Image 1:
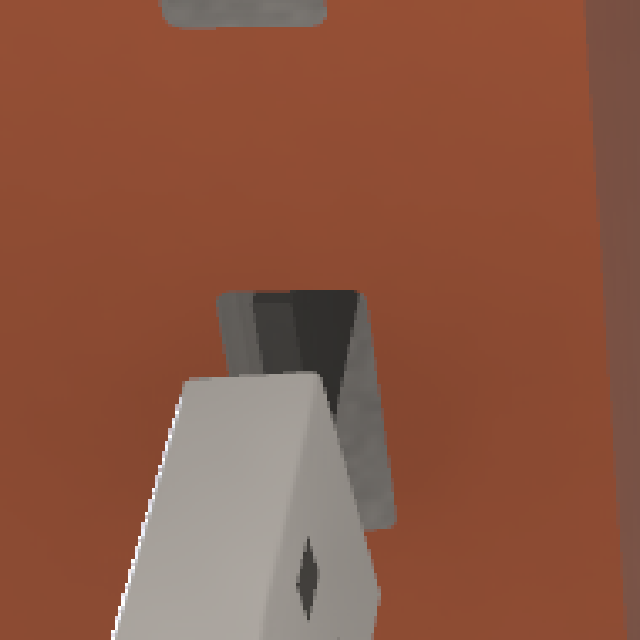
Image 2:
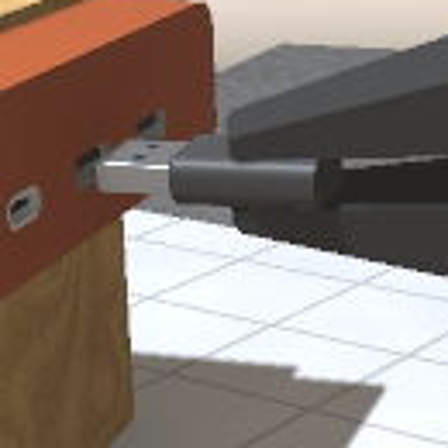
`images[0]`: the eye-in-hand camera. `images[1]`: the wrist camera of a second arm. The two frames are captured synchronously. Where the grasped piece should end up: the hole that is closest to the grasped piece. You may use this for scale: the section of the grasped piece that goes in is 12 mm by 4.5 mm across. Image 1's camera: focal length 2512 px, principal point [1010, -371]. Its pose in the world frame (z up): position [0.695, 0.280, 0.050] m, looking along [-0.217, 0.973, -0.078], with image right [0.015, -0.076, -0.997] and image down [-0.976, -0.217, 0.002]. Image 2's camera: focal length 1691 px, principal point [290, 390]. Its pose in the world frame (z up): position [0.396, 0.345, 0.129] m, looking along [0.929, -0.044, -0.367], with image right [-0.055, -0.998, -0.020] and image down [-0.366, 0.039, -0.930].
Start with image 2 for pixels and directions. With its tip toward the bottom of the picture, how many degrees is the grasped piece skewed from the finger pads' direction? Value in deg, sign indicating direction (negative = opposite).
+1.3
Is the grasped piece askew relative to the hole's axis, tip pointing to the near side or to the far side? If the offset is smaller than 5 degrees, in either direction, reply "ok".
ok
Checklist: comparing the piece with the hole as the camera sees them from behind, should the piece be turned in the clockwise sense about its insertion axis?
Yes
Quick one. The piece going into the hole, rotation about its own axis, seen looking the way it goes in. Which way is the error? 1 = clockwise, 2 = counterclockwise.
2
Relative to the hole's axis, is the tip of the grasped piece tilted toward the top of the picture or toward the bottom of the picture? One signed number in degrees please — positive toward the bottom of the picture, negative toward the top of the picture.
+0.8
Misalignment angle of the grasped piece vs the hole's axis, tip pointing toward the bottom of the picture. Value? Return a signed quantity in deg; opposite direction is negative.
+0.8
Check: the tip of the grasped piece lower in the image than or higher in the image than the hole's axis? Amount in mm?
Higher, 0.2 mm
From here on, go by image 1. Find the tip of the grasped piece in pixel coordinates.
[287, 487]
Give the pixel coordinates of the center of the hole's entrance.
[309, 415]
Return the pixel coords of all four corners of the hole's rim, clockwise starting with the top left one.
[213, 292], [365, 288], [398, 529], [258, 533]
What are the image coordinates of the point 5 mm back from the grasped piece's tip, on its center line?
[257, 615]
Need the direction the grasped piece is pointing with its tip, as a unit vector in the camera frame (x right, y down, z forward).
[-0.05, -0.55, 0.83]
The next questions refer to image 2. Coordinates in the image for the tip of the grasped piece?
[111, 165]
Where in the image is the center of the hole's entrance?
[93, 165]
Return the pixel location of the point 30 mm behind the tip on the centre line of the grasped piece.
[301, 172]
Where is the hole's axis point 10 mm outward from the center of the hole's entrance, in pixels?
[154, 169]
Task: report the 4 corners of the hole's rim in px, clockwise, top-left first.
[75, 159], [108, 140], [110, 172], [77, 192]
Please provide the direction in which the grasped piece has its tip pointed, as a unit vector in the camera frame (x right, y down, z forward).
[-0.95, -0.08, 0.30]
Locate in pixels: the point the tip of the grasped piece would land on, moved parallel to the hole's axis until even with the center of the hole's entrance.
[93, 164]
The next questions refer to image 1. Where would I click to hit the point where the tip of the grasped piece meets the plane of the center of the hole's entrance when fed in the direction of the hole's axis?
[302, 415]
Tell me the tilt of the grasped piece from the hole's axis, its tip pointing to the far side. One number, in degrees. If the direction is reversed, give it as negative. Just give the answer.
-1.0
